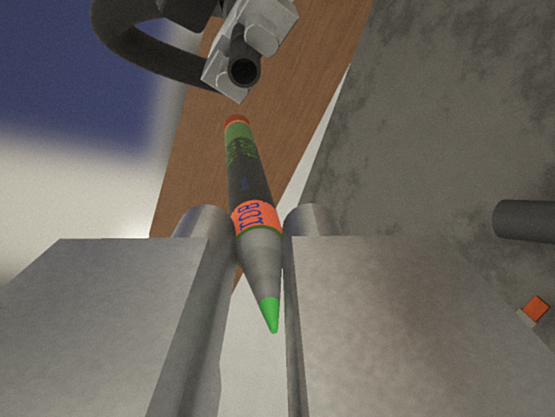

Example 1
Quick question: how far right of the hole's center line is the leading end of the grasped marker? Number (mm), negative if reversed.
-1.4

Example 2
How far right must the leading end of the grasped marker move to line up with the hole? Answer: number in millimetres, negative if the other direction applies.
1.4

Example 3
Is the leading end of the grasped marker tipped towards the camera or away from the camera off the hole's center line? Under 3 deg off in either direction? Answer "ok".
Away

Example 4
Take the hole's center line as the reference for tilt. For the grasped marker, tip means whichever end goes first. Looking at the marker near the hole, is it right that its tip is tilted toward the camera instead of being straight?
No

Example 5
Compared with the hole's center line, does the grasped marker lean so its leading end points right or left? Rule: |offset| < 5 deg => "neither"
neither

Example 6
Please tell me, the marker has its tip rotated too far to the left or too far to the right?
Too far to the left.

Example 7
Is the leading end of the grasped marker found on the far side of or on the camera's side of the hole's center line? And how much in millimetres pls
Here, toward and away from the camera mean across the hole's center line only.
Far side, 19.7 mm

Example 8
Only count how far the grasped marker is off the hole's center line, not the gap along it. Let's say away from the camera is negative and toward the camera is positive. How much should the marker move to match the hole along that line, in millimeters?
+19.7 mm
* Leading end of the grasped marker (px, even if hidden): [236, 126]
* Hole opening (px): [244, 71]
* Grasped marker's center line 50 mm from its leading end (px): [242, 155]
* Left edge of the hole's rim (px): [231, 70]
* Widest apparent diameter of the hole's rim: 27 px
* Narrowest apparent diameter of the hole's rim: 26 px
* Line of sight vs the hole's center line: 19.1 deg
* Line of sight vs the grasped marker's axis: 13.6 deg
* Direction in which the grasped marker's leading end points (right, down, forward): [-0.12, -0.44, 0.89]
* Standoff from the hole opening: 26.2 mm
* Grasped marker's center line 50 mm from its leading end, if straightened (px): [232, 180]
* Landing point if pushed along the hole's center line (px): [238, 105]
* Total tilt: 14.1 deg
